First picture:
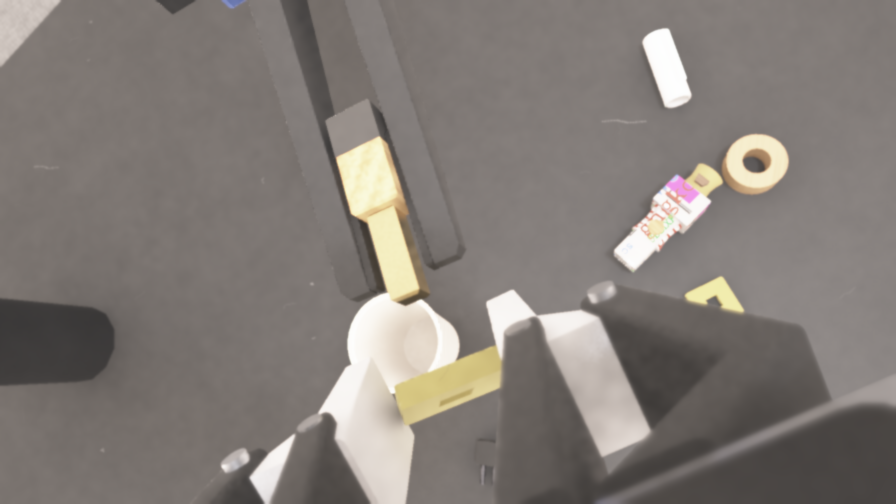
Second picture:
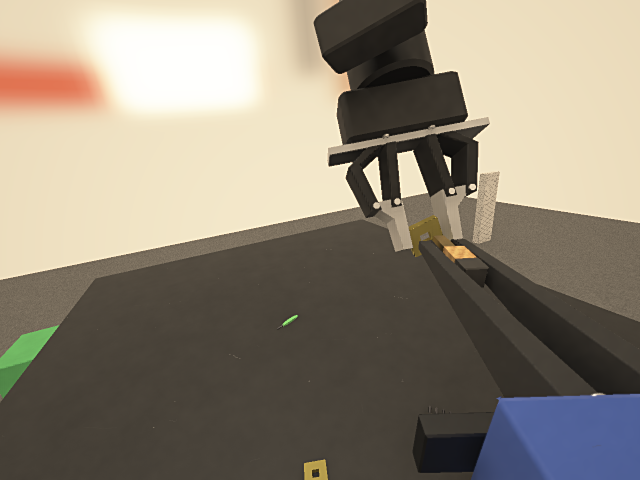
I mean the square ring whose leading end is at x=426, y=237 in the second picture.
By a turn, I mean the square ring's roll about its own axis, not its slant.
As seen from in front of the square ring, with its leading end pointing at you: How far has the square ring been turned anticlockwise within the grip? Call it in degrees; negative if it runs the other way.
17

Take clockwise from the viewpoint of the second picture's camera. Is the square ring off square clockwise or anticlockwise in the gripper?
anticlockwise

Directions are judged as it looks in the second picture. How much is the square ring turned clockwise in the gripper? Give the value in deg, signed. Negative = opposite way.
-17

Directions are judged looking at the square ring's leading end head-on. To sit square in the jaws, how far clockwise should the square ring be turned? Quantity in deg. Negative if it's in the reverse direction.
17
